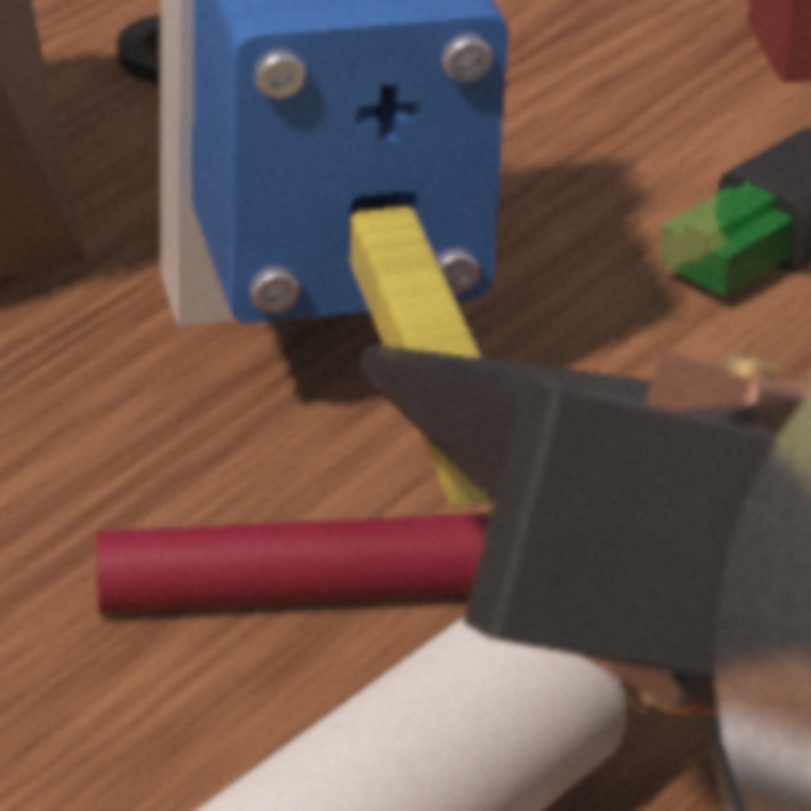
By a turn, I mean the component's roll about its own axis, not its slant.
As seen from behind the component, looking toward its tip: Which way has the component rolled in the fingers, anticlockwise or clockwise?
Anticlockwise
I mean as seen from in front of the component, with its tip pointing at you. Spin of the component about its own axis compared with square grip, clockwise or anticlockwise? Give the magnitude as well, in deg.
Clockwise, 23 deg
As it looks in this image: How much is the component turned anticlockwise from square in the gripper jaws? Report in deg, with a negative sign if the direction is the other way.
23
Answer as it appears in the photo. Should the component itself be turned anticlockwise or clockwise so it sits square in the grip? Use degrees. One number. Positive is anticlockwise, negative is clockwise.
-23
